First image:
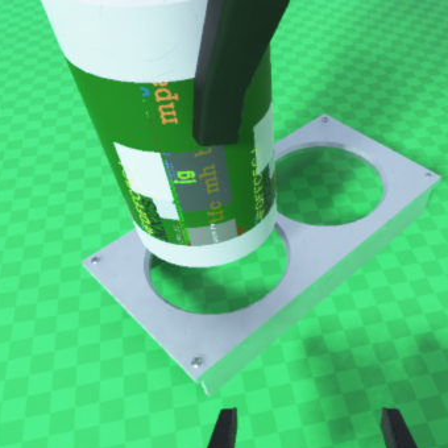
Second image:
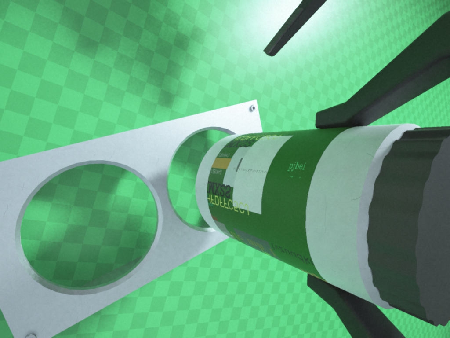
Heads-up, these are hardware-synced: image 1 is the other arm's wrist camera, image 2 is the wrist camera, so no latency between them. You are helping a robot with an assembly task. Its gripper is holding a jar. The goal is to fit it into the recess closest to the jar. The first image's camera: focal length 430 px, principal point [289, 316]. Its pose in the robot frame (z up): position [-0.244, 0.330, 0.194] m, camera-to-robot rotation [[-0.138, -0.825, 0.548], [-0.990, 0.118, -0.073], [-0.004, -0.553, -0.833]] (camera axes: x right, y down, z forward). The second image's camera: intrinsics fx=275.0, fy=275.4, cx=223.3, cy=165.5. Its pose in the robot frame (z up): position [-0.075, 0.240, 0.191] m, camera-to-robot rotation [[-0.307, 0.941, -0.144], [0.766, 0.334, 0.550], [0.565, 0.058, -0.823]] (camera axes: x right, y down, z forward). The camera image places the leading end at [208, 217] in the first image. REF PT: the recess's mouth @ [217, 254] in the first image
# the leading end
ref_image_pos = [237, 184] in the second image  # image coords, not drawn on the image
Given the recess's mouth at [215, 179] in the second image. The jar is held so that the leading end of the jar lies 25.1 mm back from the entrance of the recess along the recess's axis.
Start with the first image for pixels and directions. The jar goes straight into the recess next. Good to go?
Yes. It's lined up and straight, so push it straight in.
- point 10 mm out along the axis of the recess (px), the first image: [214, 240]
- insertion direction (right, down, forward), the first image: [0.00, 0.55, 0.83]
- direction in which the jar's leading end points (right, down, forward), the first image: [0.00, 0.55, 0.83]
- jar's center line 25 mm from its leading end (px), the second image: [264, 189]
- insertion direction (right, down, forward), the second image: [-0.57, -0.06, 0.82]
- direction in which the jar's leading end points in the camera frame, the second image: [-0.57, -0.06, 0.82]
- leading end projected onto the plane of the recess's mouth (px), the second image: [216, 180]
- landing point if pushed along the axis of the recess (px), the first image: [216, 253]
